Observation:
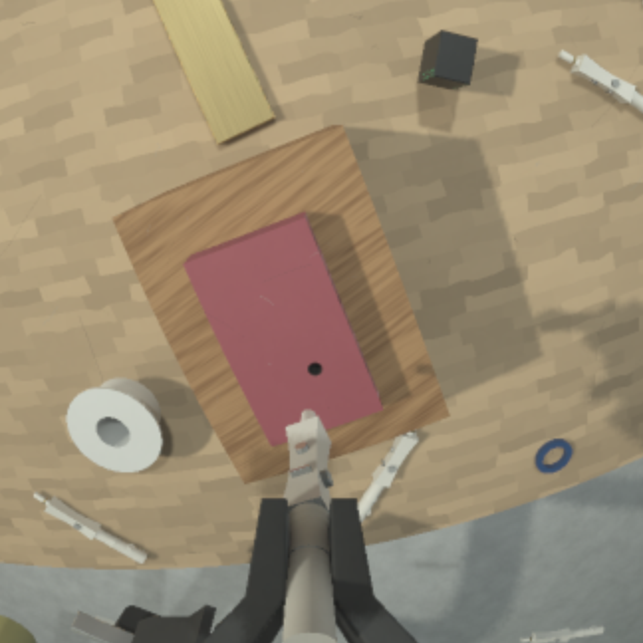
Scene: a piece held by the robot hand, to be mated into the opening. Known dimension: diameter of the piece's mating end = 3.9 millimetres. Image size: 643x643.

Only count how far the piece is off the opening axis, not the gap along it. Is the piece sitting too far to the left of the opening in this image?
Yes
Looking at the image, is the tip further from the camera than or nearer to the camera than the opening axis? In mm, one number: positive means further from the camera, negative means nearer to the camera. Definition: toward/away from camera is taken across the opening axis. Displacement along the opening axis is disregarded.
0.9
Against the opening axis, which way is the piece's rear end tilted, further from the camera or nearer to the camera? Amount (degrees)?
nearer, 1.5°
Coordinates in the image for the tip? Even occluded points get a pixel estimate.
[308, 415]
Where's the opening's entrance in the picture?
[315, 369]
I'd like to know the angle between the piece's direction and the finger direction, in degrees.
30.8°
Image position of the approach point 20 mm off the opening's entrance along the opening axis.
[316, 399]
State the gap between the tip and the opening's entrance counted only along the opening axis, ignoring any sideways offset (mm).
27.2 mm
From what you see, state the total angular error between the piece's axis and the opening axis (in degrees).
1.5°
